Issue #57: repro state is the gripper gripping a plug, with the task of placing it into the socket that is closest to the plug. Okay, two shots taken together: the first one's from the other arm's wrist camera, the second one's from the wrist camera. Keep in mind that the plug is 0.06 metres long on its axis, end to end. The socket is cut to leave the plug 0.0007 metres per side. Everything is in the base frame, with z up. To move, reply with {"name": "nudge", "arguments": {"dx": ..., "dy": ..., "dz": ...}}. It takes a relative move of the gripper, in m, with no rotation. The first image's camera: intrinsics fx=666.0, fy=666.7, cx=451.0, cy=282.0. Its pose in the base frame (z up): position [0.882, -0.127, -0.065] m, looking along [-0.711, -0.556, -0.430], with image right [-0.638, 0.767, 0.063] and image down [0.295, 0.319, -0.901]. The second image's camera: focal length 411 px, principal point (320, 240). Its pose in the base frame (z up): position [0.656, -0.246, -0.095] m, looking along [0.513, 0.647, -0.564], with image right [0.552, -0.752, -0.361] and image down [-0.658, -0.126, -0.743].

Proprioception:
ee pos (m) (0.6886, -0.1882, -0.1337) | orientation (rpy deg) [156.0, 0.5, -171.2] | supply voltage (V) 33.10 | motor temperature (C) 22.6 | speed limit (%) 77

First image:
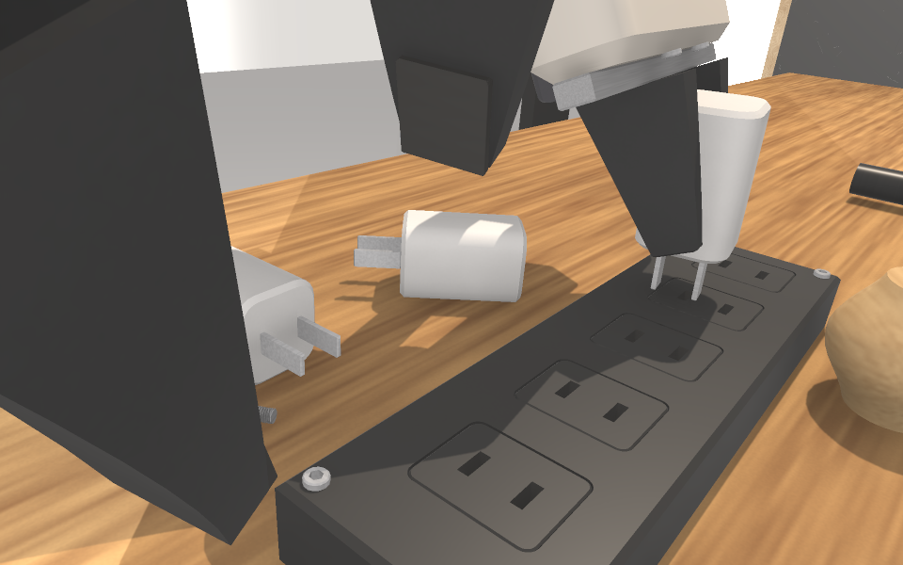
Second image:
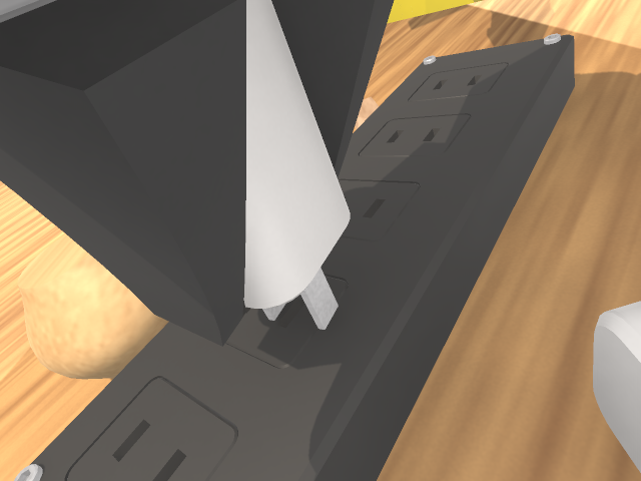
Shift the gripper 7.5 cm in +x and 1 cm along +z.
{"name": "nudge", "arguments": {"dx": 0.0750, "dy": 0.0000, "dz": 0.0100}}
